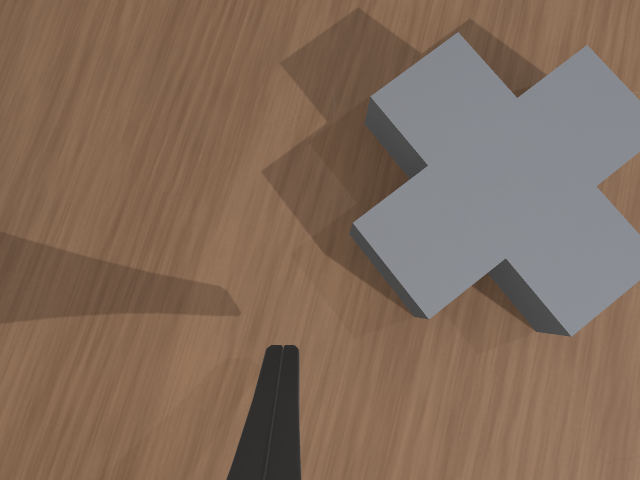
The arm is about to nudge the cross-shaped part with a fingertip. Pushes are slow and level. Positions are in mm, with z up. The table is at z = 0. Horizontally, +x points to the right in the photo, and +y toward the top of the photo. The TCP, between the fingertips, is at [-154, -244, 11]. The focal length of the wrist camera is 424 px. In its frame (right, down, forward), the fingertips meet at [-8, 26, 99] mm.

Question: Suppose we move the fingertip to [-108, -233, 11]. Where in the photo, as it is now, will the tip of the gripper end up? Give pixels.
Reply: [479, 305]

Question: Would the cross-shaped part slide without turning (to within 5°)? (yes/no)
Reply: no
